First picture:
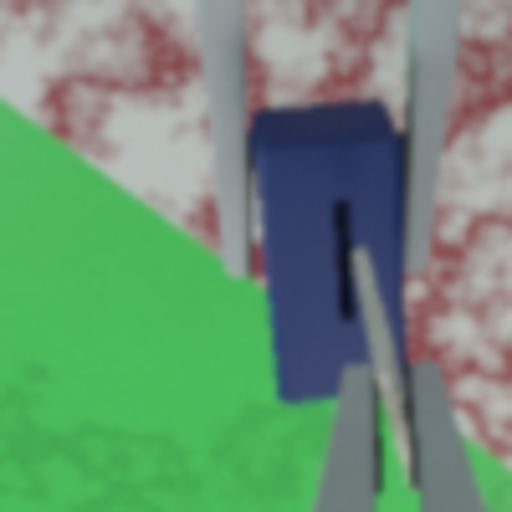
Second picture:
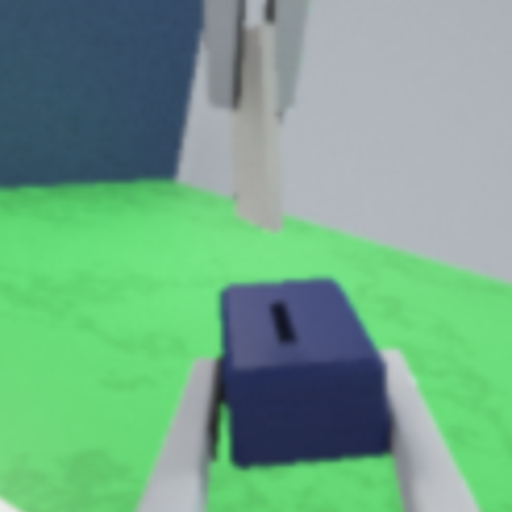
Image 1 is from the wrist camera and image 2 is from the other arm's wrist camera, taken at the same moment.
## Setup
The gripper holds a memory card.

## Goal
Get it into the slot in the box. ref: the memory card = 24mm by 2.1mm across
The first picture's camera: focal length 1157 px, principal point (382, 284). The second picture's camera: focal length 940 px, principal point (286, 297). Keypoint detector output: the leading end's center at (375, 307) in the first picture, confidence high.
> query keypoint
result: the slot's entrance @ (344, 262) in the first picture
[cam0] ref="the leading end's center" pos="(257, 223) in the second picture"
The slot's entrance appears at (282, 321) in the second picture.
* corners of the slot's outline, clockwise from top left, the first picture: (332, 201), (349, 199), (356, 320), (339, 322)
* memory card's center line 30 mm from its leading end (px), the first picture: (399, 425)
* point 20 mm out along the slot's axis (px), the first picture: (357, 321)
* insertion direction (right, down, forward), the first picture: [-0.14, -0.50, 0.86]
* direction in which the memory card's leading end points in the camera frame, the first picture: [-0.12, -0.55, 0.83]
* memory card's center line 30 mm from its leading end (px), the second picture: (248, 41)
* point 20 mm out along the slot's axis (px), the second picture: (275, 209)
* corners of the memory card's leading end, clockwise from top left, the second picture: (235, 216), (246, 215), (283, 231), (270, 232)
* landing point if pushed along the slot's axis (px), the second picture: (264, 324)
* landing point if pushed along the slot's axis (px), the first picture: (362, 255)
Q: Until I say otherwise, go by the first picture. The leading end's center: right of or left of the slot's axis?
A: right
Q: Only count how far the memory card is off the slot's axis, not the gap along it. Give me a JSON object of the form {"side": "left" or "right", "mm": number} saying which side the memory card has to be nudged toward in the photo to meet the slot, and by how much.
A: {"side": "left", "mm": 3}
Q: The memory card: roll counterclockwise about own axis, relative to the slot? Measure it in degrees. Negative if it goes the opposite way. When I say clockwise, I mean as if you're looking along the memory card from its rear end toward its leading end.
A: 11
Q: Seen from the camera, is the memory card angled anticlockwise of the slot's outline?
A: Yes
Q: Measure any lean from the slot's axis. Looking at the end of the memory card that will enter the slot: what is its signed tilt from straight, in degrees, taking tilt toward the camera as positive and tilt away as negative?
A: 3°
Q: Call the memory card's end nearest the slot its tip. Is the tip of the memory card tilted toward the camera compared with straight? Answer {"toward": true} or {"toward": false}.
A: {"toward": true}
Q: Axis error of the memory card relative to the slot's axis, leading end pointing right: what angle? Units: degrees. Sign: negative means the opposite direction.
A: 2
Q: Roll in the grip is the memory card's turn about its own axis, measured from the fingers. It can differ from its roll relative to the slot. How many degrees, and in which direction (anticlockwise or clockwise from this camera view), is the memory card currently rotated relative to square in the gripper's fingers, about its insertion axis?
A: 11°, anticlockwise
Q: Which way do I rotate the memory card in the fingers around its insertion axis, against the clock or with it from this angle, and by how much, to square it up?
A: With the clock, 11°
